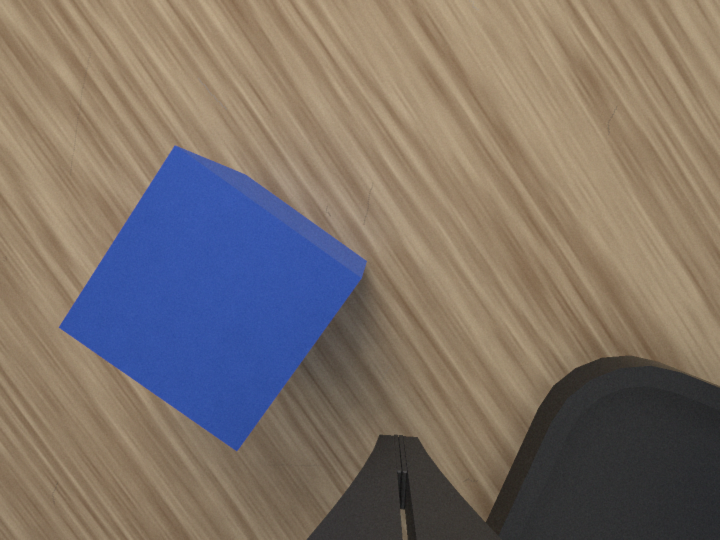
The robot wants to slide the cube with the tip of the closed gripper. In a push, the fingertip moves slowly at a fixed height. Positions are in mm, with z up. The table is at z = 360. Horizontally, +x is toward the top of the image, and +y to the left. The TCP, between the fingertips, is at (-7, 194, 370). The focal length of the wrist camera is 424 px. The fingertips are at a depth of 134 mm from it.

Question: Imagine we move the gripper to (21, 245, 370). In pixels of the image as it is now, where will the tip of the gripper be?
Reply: (237, 360)

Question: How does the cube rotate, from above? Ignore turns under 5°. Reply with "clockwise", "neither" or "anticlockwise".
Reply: clockwise

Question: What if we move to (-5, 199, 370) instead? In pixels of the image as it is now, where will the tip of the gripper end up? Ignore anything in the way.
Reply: (381, 444)
